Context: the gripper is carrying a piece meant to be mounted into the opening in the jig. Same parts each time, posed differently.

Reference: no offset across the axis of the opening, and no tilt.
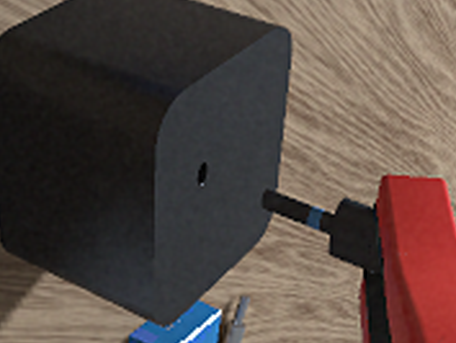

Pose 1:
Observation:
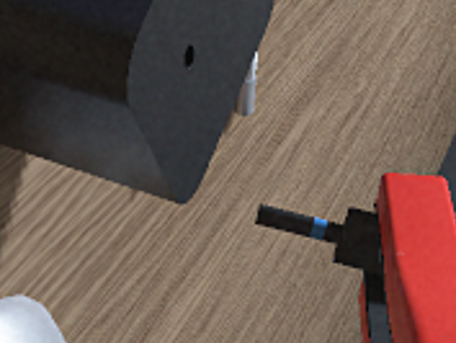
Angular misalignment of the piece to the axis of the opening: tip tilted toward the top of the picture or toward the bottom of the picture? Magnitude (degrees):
Down, 3 degrees
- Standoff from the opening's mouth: 12.9 mm

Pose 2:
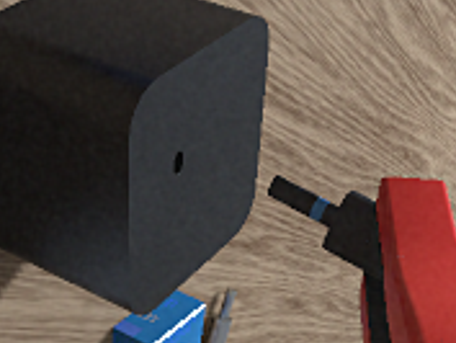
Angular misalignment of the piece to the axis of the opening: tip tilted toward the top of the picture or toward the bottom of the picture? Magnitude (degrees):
Up, 6 degrees
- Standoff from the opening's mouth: 18.5 mm

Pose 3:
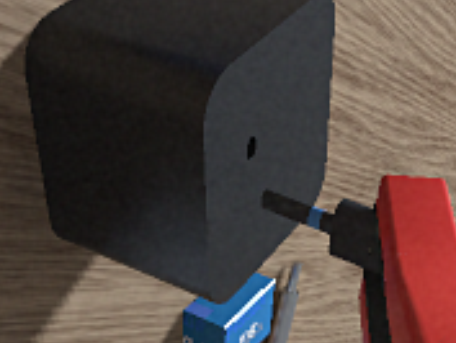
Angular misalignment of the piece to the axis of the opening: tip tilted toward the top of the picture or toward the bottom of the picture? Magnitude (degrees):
Up, 2 degrees
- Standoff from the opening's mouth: 6.6 mm

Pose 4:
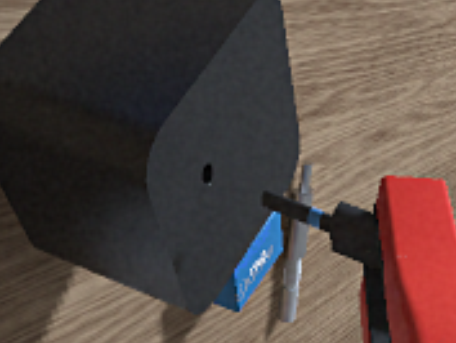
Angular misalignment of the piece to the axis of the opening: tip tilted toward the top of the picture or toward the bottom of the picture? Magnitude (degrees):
Up, 2 degrees
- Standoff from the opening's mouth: 10.6 mm

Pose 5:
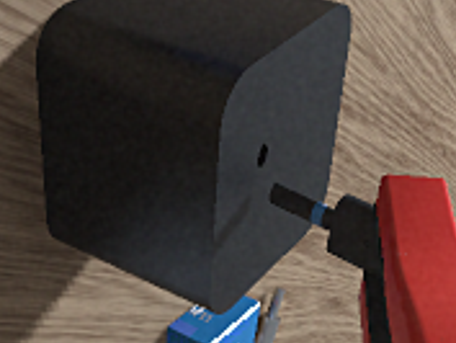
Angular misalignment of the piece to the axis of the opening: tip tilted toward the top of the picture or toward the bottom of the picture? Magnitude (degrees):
Up, 3 degrees
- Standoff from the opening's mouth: 2.9 mm

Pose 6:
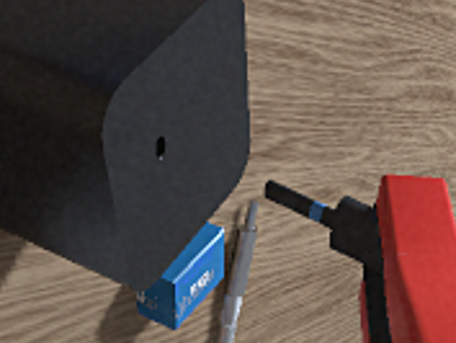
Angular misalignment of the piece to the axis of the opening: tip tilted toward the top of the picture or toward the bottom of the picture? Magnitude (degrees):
Up, 4 degrees
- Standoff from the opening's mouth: 23.2 mm

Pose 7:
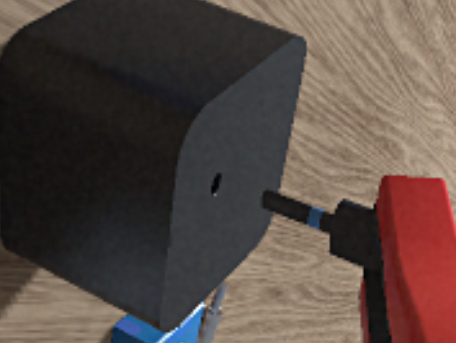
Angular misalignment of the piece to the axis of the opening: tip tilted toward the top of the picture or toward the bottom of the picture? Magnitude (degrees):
Down, 2 degrees
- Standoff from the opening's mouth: 10.3 mm
